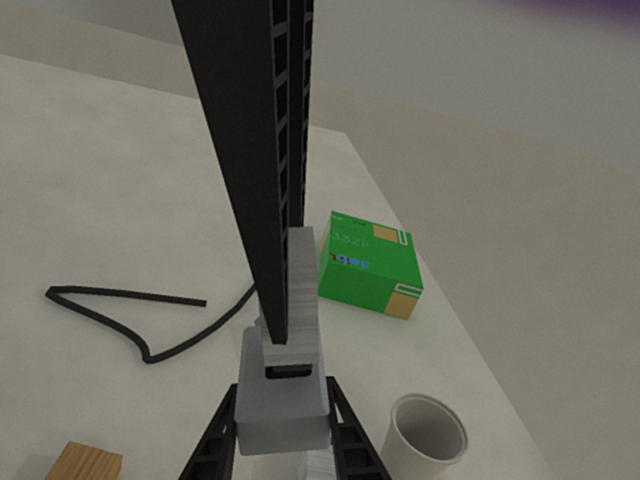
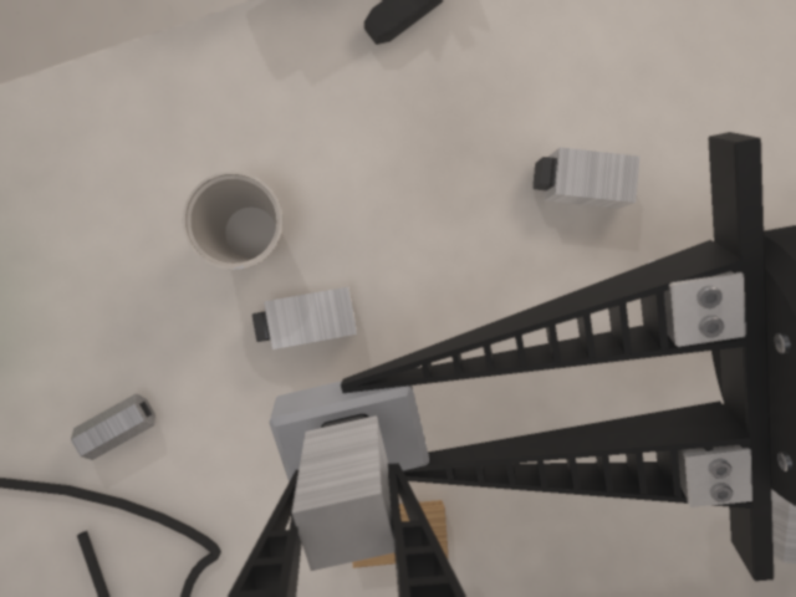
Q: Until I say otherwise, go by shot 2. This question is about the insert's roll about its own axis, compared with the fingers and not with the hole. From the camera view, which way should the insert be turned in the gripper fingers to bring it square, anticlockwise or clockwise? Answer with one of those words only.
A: clockwise
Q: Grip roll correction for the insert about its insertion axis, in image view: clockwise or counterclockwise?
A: clockwise
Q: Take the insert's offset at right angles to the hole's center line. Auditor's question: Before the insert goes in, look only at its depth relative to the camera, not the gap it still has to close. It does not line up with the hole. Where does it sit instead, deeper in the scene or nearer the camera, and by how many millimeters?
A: Nearer the camera, 1.5 mm
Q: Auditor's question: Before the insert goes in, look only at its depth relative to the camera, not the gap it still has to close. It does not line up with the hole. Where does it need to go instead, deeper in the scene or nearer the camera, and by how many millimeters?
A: Deeper in the scene, 1.5 mm
